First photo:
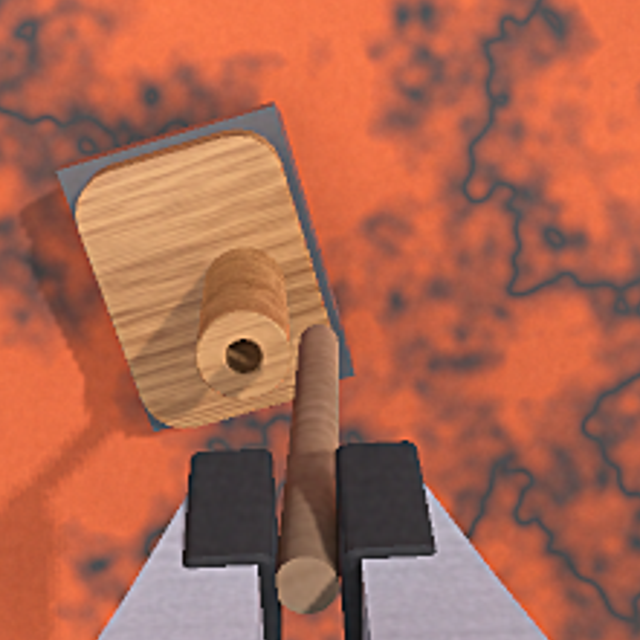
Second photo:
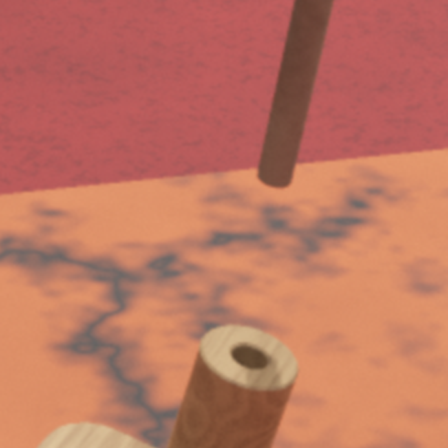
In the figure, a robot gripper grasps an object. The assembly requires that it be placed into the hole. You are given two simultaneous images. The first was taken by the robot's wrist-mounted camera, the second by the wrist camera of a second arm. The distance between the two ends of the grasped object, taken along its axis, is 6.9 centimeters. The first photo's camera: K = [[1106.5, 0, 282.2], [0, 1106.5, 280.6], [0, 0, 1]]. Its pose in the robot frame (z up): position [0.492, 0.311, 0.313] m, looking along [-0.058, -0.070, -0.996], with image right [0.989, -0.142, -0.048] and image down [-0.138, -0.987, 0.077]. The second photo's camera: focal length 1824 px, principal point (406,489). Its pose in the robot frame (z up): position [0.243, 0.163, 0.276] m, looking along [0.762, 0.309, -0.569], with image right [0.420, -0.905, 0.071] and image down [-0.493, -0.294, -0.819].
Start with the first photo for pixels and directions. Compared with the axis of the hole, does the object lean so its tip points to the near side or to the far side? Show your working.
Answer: If it were straight, the object would be seen about 22° from end-on
It's seen about 19° from end-on
Its tail end leans 22 - 19 = 3° to the near side, so its tip points to the far side
Answer: Far side
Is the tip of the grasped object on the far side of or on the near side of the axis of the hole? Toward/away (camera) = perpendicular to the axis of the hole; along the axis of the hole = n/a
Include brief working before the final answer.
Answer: The first photo: tip at (318,342), hole at (243,357)
The second photo: tip at (274,178), hole at (250,356)
Let g be the gap along the axis, d the offset away from the first photo's camera, and s the offset to the right in the first photo
s ≈ 12.3 mm
In the first photo it looks -2.4 mm out along the axis: 0.39 g + 0.92 d - 0.08 s = -2.4
In the second photo it looks 28.7 mm out along the axis: 0.82 g - 0.23 d + 0.52 s = 28.7
Solving: g = 23.9 mm, d = -11.7 mm
Answer: Near side
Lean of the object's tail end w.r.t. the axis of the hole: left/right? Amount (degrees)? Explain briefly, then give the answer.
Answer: Tip at (318,342)
50 mm back along its center line: (310,493)
If it were straight, that would be at (344,515)
The difference has a component of 32.7 px left
At about 9.23 px/mm, that's 32.7 / 9.23 = 3.5 mm
Its tail end leans asin(3.5 / 50) = 4° that way, so its tip points right
Answer: Left, 4°
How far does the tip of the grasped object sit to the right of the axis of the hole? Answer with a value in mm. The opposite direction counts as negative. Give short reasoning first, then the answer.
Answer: Tip at (318,342), hole at (243,357)
Gap along the axis ≈ 23.8 mm
Pushed straight in, it lands at (310,290)
Its miss has a component of 71.1 px right
Scale that way ≈ 5.77 px/mm
Offset = 71.1 / 5.77 = 12.3 mm
Answer: 12.3
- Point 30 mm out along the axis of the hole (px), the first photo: (241,435)
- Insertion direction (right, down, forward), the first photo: [-0.03, -0.32, 0.95]
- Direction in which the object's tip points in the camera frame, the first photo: [0.05, -0.27, 0.96]
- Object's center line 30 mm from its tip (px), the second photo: (311,13)
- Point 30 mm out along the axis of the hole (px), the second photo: (301,205)
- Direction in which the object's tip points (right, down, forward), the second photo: [-0.23, 0.73, 0.64]
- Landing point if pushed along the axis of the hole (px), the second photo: (236,294)
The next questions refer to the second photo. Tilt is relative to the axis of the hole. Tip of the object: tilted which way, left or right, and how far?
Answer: 5° to the right
